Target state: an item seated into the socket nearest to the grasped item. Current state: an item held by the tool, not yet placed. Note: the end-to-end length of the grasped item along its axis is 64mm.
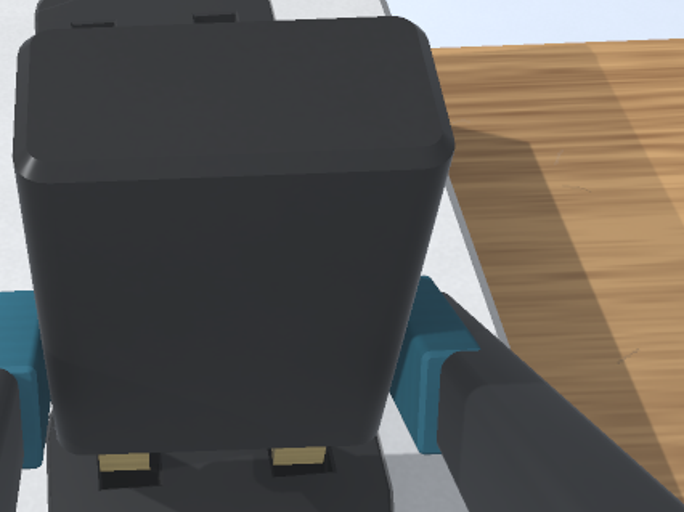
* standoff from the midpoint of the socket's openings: 0.3 mm
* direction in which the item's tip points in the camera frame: [0.03, 0.60, 0.80]
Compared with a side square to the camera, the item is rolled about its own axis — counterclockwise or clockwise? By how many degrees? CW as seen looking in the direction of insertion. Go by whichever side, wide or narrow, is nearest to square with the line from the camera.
counterclockwise, 6°
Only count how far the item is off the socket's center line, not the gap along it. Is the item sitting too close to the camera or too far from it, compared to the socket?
Too far
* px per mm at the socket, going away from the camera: 6.6
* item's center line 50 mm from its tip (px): (222,197)
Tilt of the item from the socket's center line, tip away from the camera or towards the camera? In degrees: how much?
away, 4°
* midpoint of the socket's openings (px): (215,461)
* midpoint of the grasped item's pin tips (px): (210,455)
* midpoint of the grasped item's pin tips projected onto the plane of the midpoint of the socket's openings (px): (210,456)
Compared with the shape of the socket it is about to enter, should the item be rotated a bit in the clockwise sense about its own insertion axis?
No
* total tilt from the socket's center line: 4°
